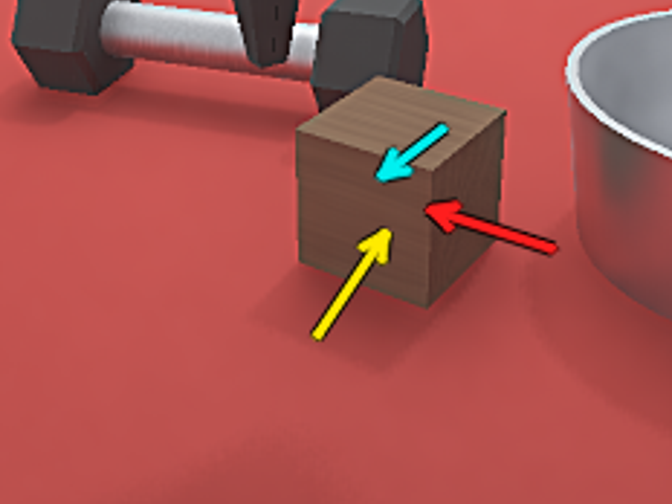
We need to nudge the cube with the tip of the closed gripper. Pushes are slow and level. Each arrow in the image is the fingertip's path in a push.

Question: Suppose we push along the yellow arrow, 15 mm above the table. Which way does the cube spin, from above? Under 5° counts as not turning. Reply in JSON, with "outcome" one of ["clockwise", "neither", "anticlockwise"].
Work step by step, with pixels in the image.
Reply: The push goes from [317, 335] to [385, 234].
In the image, it goes mostly up.
The center of mass is at [401, 186]. Projected to the push's height, it's at [400, 210].
The push's line passes through the center of mass.
Pushing up, through the center of mass, slides it with almost no turn.
Answer: {"outcome": "neither"}
